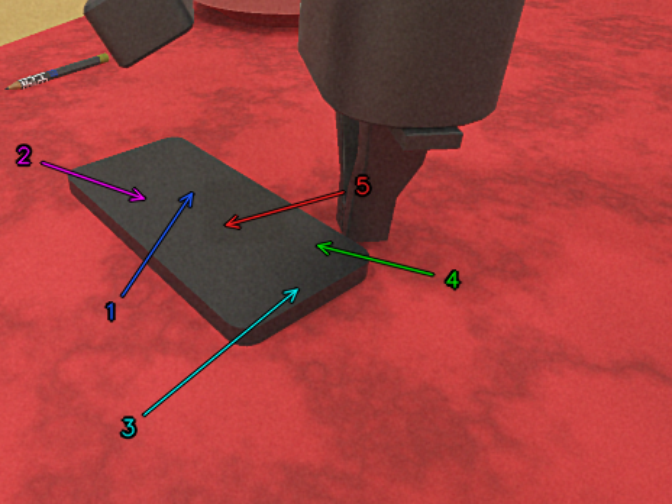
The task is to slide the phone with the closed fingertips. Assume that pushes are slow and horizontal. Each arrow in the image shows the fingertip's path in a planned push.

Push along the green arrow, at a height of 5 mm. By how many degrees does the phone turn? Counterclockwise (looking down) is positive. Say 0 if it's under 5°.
0
